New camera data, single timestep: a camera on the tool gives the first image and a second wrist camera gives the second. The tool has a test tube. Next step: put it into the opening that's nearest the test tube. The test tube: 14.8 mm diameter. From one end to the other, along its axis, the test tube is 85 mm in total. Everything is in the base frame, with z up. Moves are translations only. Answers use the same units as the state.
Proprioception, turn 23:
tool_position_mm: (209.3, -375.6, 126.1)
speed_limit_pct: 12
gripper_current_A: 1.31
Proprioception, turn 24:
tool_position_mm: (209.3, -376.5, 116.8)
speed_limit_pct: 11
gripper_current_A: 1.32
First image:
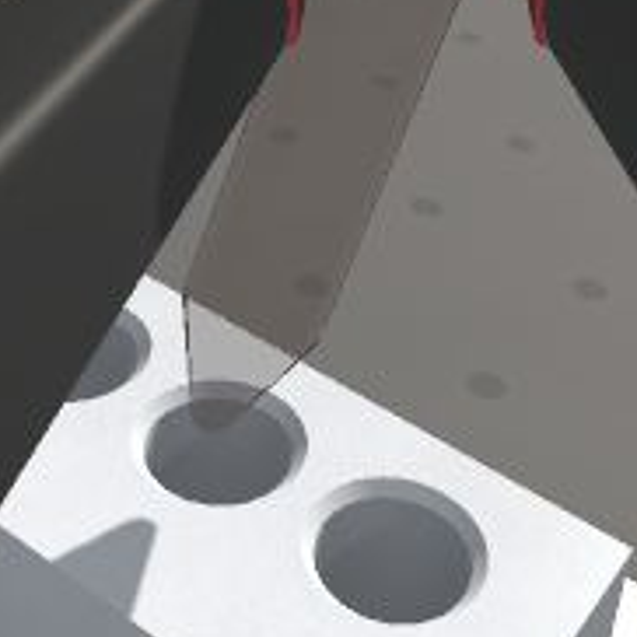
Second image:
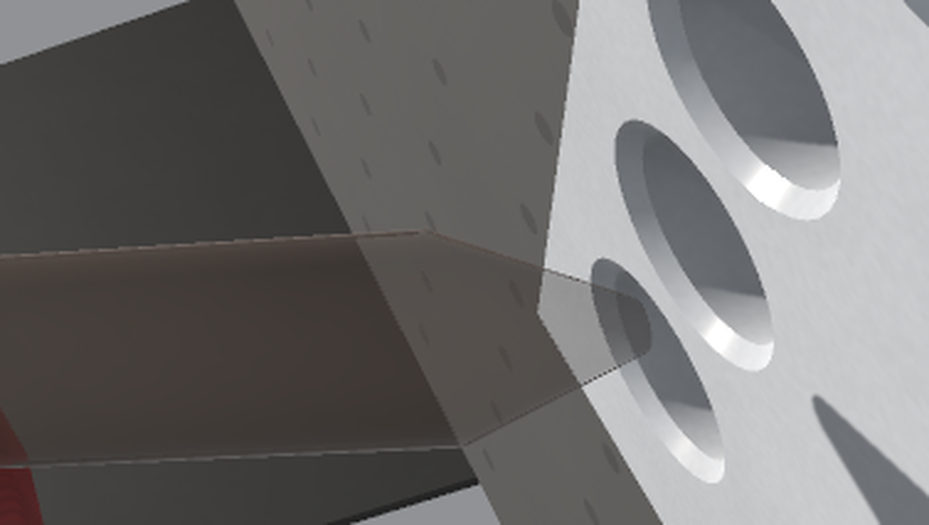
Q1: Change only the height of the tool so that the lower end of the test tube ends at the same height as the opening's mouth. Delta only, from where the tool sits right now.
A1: (0.0, 0.0, -7.0)
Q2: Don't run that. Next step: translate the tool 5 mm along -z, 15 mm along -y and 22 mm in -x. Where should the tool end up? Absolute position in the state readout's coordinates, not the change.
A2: (187.3, -391.5, 111.8)
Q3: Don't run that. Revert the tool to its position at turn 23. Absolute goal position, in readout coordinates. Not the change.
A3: (209.3, -375.6, 126.1)
